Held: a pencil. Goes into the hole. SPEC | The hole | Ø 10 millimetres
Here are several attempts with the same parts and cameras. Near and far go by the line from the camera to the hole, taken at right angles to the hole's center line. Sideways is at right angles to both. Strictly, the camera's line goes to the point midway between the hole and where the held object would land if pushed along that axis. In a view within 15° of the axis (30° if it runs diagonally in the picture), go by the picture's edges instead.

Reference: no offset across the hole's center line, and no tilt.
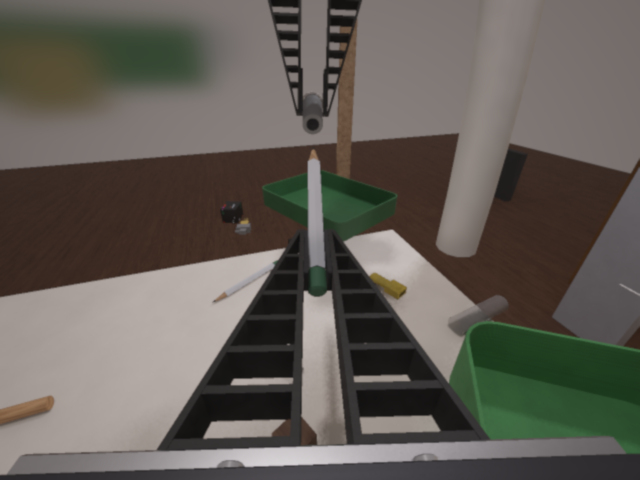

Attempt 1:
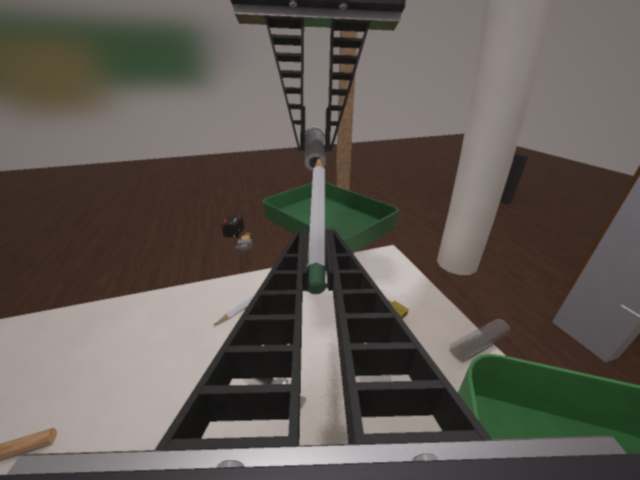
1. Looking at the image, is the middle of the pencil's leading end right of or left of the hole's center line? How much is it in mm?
3.1 mm right
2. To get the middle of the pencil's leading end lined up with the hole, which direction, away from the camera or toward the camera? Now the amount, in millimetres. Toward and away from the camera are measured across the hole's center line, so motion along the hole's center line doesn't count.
11.8 mm away
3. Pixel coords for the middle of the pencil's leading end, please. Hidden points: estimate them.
(319, 156)
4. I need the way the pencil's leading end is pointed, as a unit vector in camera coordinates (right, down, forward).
[0.02, -0.69, 0.73]
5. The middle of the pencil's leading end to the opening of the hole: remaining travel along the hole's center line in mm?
11.2 mm

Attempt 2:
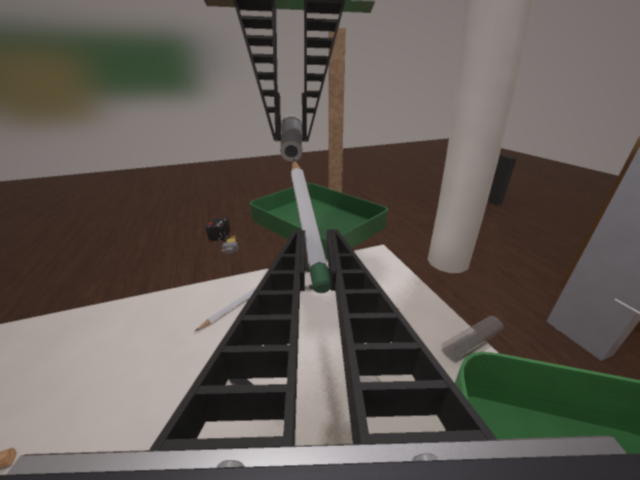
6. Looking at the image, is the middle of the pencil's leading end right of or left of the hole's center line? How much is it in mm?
1.9 mm right
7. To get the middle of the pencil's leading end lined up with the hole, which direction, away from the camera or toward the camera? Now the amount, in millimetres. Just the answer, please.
1.5 mm toward
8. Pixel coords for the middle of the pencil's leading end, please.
(293, 159)
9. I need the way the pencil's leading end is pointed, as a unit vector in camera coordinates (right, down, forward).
[-0.17, -0.67, 0.73]
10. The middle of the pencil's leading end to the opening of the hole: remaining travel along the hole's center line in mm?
7.6 mm

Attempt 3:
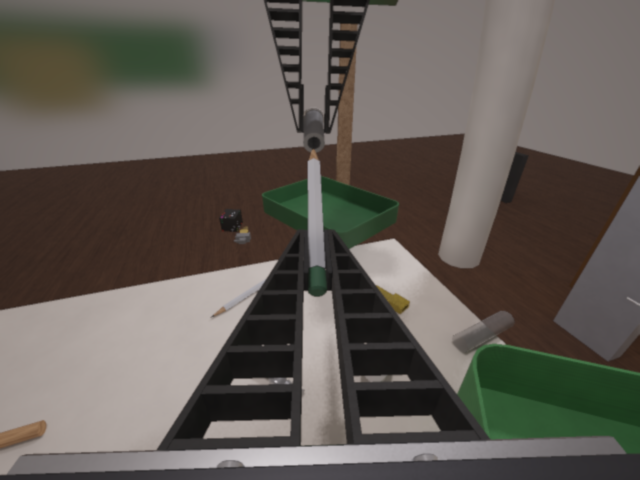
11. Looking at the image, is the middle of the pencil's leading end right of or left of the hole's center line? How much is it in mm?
0.6 mm left
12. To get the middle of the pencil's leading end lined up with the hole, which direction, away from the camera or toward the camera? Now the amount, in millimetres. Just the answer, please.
5.0 mm away
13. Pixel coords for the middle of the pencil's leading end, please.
(313, 147)
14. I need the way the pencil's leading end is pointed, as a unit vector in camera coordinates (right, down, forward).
[-0.03, -0.75, 0.67]
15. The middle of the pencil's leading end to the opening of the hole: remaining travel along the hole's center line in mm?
14.6 mm

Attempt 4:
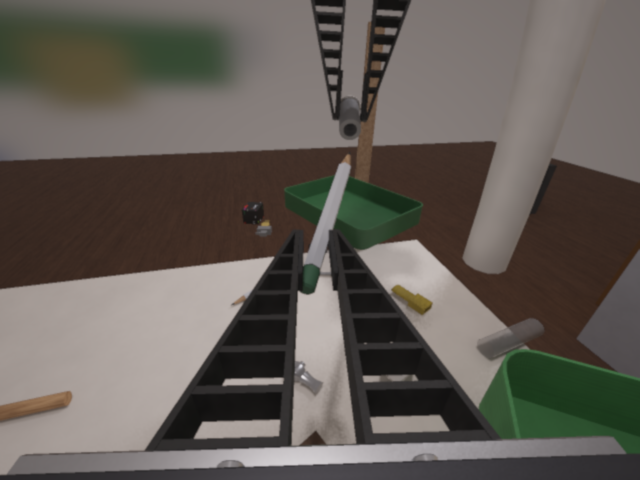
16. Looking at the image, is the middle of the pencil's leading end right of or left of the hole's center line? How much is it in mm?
1.1 mm left
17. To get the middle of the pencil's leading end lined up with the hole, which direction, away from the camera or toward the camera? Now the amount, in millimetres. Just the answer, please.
5.1 mm toward
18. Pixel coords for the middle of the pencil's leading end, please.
(349, 152)
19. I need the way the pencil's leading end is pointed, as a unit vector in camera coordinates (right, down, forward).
[0.24, -0.71, 0.67]
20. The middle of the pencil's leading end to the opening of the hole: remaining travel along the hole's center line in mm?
21.4 mm

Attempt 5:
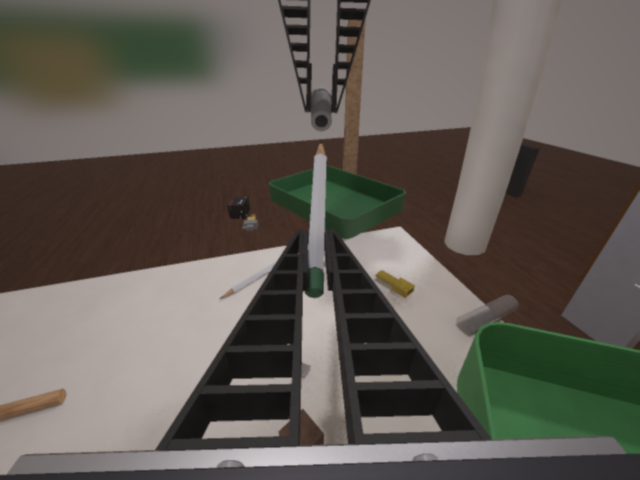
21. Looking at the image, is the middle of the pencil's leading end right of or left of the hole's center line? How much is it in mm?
0.5 mm left
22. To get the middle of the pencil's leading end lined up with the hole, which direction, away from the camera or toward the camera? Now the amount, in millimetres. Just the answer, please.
1.8 mm away
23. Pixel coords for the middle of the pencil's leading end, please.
(321, 141)
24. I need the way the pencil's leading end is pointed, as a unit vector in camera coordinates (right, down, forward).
[0.03, -0.78, 0.62]
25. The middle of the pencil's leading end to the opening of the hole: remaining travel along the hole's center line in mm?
30.7 mm

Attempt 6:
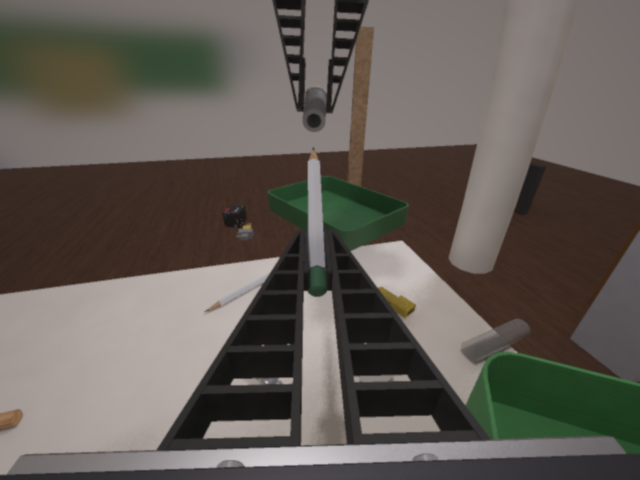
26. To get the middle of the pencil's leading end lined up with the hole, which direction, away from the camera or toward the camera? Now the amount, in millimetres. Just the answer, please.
13.4 mm toward
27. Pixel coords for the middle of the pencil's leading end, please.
(313, 147)
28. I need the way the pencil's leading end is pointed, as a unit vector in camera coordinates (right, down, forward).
[-0.03, -0.75, 0.67]
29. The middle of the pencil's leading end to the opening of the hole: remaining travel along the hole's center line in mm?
10.8 mm

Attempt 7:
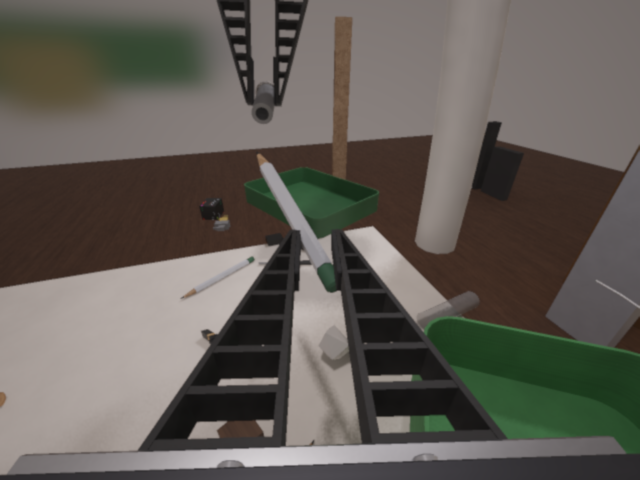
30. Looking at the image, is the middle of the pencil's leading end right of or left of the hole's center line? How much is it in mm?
2.0 mm right
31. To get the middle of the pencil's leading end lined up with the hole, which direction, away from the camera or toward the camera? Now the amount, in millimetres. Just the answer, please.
5.9 mm toward
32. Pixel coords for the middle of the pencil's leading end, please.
(256, 151)
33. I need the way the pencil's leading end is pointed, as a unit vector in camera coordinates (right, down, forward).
[-0.42, -0.69, 0.59]
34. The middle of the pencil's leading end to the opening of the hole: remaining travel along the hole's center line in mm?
41.6 mm
